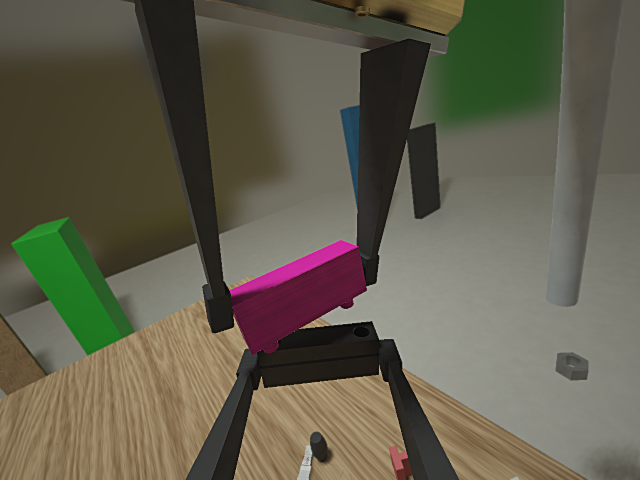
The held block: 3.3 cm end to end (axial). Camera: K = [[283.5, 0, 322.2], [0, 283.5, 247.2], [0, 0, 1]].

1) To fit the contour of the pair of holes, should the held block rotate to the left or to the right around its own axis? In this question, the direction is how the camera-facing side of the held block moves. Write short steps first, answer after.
Across its leading end, its midline runs from [264, 352] to [352, 302]
Matched to the pair of holes, that would run from [262, 337] to [361, 313]
So it's rolled about 26° to the right
Answer: Left

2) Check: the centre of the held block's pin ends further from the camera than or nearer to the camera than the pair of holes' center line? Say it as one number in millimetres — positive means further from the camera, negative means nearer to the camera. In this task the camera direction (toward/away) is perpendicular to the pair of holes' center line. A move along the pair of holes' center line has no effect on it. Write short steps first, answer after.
Leading end at [311, 325], pair of holes at [317, 335]
Gap along the axis ≈ 4.3 mm
Pushed straight in, it lands at [312, 332]
Its miss has a component of 3.9 px further from the camera
Scale that way ≈ 1.33 px/mm
Offset = 3.9 / 1.33 = 2.9 mm
Answer: 2.9

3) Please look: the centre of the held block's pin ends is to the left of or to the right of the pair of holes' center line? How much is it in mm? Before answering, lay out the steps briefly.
Leading end at [311, 325], pair of holes at [317, 335]
Gap along the axis ≈ 4.3 mm
Pushed straight in, it lands at [312, 332]
Its miss has a component of 4.8 px to the left
Scale that way ≈ 2.03 px/mm
Offset = 4.8 / 2.03 = 2.4 mm
Answer: Left, 2.4 mm

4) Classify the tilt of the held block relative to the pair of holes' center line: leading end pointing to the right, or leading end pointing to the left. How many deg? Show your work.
Leading end at [311, 325]
30 mm back along its center line: [295, 273]
If it were straight, that would be at [305, 271]
The difference has a component of 10.2 px to the left
At about 2.22 px/mm, that's 10.2 / 2.22 = 4.6 mm
Its rear end leans asin(4.6 / 30) = 9° that way, so its leading end points to the right
Answer: Right, 9°
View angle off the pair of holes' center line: 51°
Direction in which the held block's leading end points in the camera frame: [0.22, 0.90, 0.38]
